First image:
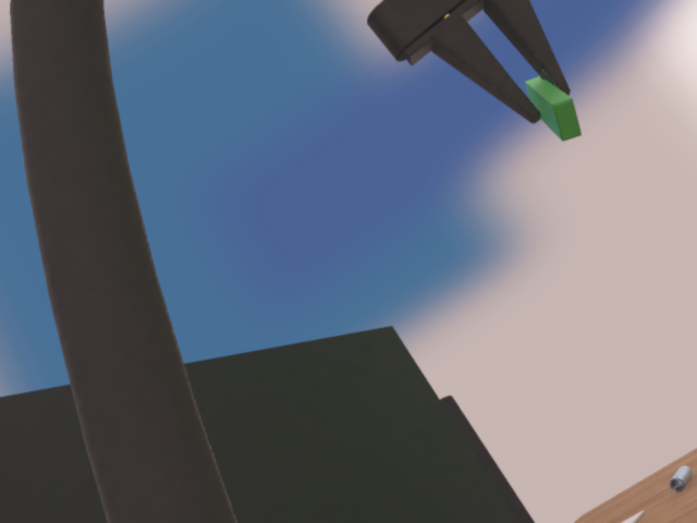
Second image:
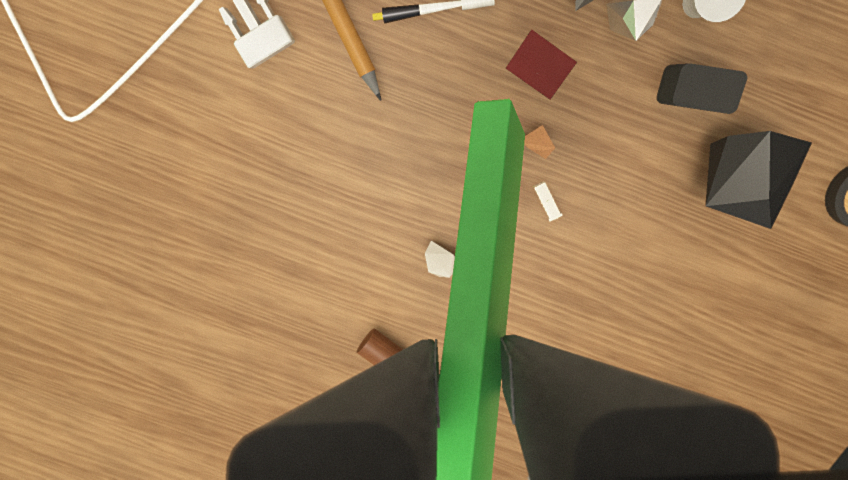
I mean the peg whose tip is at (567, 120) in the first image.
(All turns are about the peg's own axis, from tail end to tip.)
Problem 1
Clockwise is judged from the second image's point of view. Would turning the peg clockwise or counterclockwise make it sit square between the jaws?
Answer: clockwise
